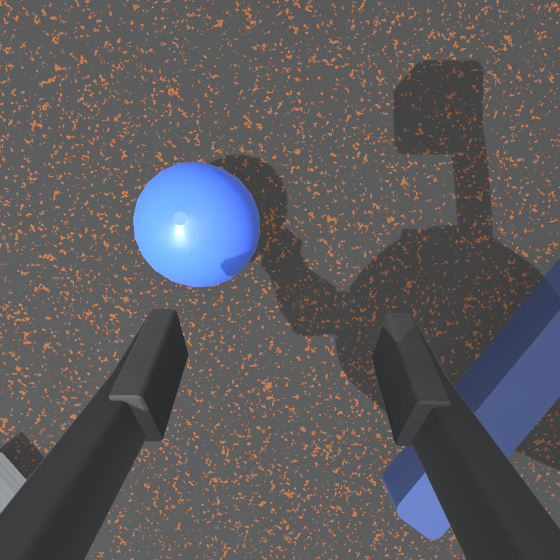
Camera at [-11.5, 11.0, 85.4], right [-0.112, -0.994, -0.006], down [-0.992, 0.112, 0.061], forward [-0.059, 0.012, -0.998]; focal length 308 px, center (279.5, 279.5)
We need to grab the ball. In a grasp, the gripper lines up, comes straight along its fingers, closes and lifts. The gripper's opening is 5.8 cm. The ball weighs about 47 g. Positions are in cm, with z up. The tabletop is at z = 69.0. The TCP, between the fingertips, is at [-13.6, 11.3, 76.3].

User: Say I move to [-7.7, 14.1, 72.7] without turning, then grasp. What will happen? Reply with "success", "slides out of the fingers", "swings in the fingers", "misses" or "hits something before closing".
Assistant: success

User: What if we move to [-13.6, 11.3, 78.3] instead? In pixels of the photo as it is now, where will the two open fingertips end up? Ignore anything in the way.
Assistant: [156, 352] and [403, 357]

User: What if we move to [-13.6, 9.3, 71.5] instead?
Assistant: [260, 303] and [388, 305]

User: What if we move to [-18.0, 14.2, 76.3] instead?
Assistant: [108, 482] and [296, 485]
